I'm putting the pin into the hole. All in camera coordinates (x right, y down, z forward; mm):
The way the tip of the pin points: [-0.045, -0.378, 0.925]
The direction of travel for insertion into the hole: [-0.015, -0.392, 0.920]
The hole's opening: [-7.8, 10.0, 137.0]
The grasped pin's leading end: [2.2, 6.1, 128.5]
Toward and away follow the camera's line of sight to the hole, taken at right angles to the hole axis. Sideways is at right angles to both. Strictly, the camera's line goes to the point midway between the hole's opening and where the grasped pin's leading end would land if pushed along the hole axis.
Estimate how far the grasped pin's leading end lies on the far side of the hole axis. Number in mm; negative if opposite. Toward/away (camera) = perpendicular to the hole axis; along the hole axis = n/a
-7
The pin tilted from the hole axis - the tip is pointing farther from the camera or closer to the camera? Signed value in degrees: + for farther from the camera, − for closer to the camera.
+1
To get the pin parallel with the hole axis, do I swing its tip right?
yes
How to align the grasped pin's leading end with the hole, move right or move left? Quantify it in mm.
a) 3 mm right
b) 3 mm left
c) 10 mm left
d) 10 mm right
c
